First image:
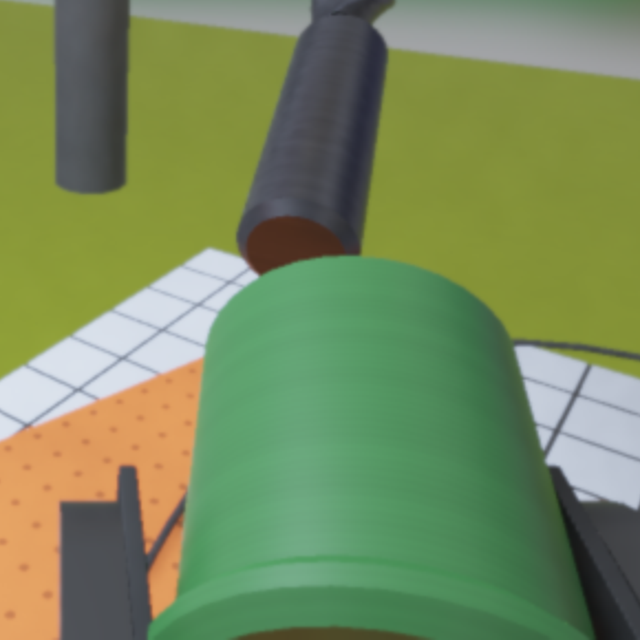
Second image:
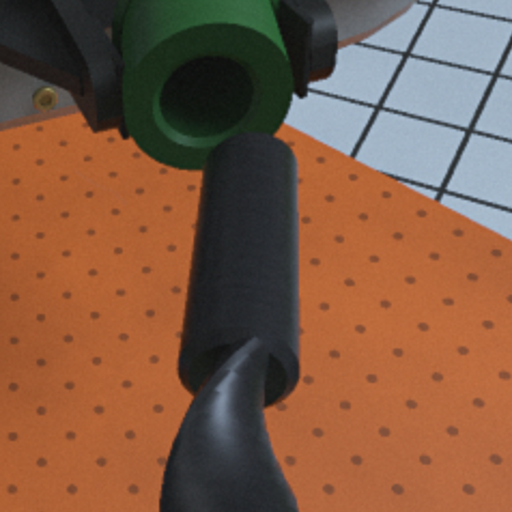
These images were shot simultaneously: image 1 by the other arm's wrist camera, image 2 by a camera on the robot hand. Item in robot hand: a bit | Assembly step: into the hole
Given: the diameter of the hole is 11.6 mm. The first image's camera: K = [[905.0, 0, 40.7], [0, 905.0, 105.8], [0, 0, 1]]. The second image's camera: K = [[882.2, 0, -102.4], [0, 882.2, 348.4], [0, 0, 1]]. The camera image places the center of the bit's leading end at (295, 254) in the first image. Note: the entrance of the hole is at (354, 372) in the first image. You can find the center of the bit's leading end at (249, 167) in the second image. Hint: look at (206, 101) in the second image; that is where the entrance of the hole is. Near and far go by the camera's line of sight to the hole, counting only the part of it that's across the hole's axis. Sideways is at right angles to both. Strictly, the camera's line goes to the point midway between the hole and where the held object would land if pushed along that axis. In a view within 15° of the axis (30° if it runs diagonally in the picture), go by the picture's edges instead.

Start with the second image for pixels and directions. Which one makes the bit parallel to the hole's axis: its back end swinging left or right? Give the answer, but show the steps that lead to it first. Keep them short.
Leading end at (249, 167)
50 mm back along its center line: (229, 491)
If it were straight, that would be at (321, 511)
The difference has a component of 86.6 px left
At about 13.7 px/mm, that's 86.6 / 13.7 = 6.3 mm
Its back end leans asin(6.3 / 50) = 7° that way, so its leading end points right
Final answer: Right

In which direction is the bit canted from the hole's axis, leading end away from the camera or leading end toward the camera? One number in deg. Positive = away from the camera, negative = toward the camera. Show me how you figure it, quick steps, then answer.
If it were straight, the bit would be seen about 33° from end-on
It's seen about 30° from end-on
Its back end leans 33 - 30 = 3° toward the camera, so its leading end points away from the camera
Final answer: 3

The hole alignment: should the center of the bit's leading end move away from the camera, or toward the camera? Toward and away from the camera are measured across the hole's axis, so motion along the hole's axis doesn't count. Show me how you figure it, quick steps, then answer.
The second image: leading end at (249, 167), hole at (206, 101)
The first image: leading end at (295, 254), hole at (354, 372)
Let g be the gap along the axis, d the offset away from the second image's camera, and s the offset to the right in the second image
s ≈ 3.5 mm
In the second image it looks 8.6 mm out along the axis: 0.48 g + 0.88 d - 0.03 s = 8.6
In the first image it looks 9.5 mm out along the axis: 0.72 g - 0.64 d + 0.26 s = 9.5
Solving: g = 14.0 mm, d = 2.3 mm
Final answer: Toward

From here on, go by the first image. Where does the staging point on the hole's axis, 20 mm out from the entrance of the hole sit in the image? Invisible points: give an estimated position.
(342, 203)

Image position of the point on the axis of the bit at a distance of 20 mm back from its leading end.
(323, 128)

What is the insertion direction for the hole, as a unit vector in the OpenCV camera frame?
[-0.24, 0.51, -0.83]

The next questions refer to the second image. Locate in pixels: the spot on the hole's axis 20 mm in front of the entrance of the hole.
(220, 186)

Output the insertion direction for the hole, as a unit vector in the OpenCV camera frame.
[0.17, -0.68, 0.71]

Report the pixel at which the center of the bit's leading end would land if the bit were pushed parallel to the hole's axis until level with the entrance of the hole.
(237, 109)

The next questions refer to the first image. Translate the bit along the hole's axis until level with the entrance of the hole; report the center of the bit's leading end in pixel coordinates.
(294, 379)
